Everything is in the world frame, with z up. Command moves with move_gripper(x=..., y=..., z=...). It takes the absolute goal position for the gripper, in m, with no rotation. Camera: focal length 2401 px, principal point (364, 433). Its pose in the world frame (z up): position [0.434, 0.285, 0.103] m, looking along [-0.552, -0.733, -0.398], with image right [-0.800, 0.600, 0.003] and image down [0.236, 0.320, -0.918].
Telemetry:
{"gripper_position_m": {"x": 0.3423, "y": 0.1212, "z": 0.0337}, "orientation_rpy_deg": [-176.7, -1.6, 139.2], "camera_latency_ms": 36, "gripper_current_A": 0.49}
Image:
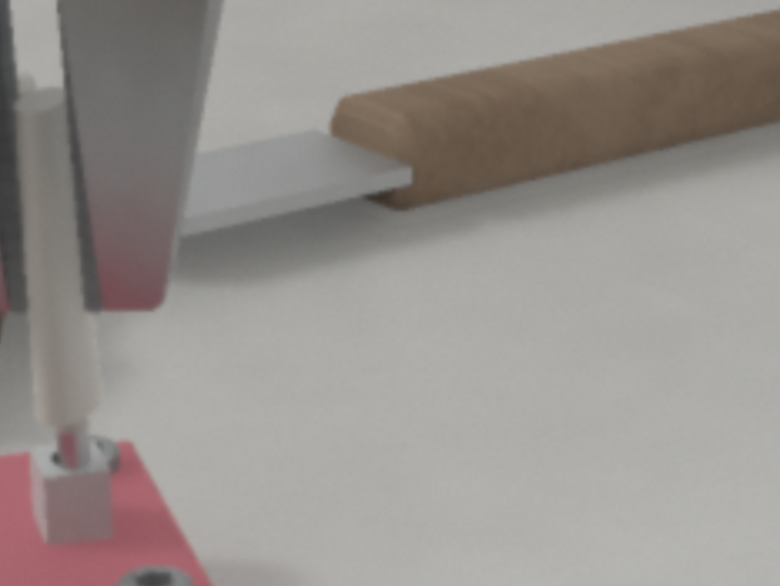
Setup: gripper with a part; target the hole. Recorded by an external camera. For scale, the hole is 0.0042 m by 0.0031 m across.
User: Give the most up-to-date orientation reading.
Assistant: [-176.7, -1.6, 139.2]

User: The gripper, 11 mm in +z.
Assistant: move_gripper(x=0.3423, y=0.1212, z=0.0447)

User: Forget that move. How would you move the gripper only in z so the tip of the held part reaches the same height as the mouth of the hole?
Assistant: move_gripper(x=0.3423, y=0.1212, z=0.0334)
